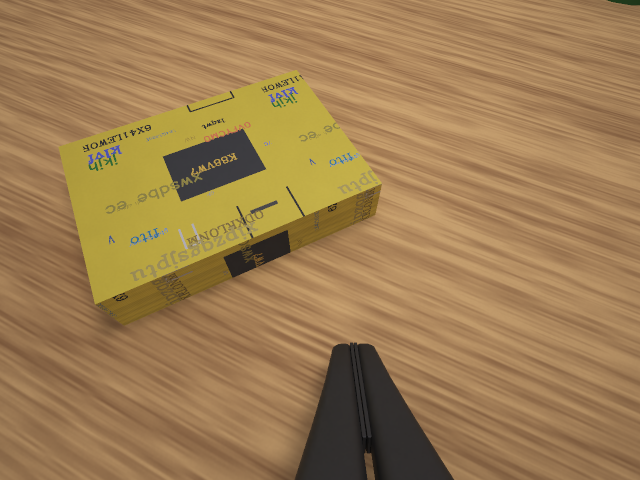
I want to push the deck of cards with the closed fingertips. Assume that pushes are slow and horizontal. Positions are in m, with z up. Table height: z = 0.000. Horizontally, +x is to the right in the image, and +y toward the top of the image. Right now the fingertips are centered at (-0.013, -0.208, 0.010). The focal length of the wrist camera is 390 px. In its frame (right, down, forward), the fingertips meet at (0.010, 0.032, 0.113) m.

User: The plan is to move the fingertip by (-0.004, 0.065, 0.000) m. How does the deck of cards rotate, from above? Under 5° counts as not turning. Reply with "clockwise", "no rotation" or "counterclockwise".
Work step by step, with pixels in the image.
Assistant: The push goes from (353, 349) to (335, 175).
In the image, it goes mostly up.
The center of mass is at (221, 181).
The push's line passes right of the center of mass.
Pushing up, right of the center of mass, turns it counterclockwise.
Answer: counterclockwise
